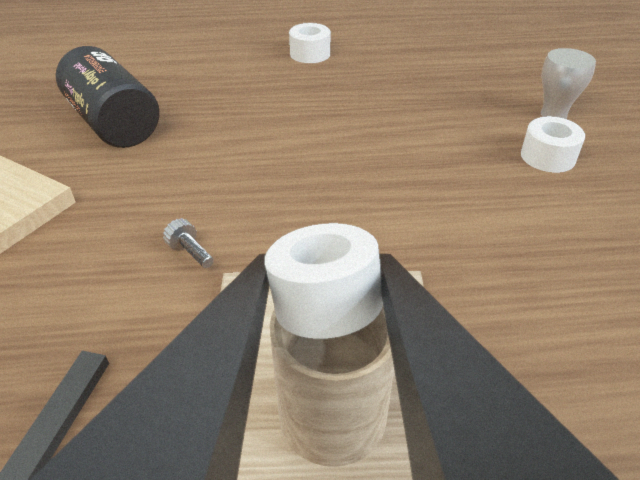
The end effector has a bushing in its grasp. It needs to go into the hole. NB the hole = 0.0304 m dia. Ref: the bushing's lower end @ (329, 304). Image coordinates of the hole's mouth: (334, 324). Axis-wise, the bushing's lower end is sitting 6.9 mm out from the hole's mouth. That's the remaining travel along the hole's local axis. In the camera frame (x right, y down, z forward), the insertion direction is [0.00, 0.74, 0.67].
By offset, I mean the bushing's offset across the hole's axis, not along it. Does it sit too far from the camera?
Yes.
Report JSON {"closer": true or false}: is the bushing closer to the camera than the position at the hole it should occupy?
{"closer": false}
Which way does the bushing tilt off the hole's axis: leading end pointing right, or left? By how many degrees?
7.7° right
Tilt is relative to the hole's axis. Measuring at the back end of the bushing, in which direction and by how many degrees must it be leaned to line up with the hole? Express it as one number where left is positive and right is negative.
-7.7°
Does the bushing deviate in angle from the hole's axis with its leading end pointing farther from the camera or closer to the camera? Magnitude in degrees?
14.6° closer
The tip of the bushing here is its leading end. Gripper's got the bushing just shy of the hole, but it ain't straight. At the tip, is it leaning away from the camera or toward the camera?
Toward
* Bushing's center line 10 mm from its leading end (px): (324, 273)
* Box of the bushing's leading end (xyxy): [275, 275, 383, 338]
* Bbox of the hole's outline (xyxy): [281, 284, 388, 369]
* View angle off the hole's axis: 38.4°
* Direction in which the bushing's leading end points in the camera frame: [0.13, 0.88, 0.46]
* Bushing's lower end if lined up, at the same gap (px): (334, 308)
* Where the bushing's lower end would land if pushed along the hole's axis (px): (328, 320)
